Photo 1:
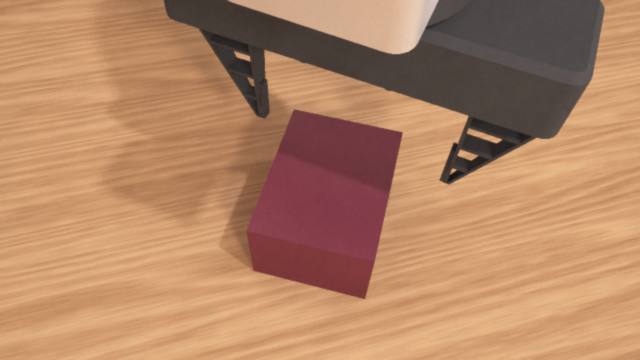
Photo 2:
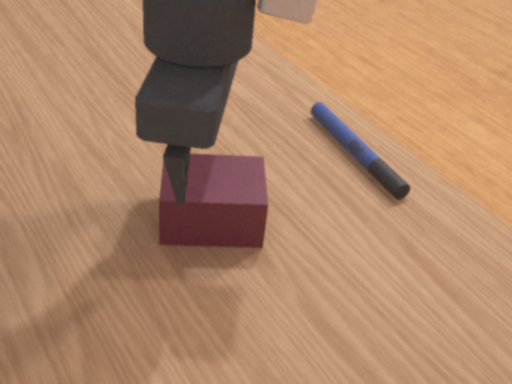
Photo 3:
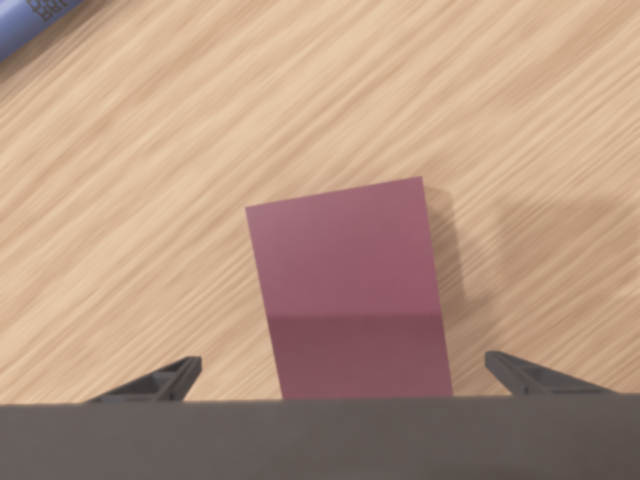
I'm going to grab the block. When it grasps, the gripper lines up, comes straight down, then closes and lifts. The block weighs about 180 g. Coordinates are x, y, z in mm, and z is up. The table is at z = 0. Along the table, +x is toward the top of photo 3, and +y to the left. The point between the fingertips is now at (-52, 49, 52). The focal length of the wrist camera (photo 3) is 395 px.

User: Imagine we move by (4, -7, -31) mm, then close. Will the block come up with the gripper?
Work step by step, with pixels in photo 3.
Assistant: Open fingertips: (241, 319) and (468, 315)
Their height above the table: 20 mm
Way in: clear.
The fingers overlap it by 22 mm from their tips.
Width at the pads: 60 mm
Once gripped, the pads press on it about 10° from head-on.
Weight: about 180 g
Center of mass: (347, 289), 12 mm horizontally from the middle of where it's gripped
The pads can hold that.
Answer: Yes

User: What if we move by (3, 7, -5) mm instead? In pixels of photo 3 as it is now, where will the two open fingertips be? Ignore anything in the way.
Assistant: (184, 348) and (456, 343)

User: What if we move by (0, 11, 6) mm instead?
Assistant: (161, 372) and (457, 367)

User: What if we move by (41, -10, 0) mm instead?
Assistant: (230, 237) and (522, 233)

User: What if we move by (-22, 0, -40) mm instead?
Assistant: (230, 372) and (442, 369)

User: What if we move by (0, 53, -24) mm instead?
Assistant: (81, 337) and (320, 333)

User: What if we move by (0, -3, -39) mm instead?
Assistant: (237, 323) and (452, 320)
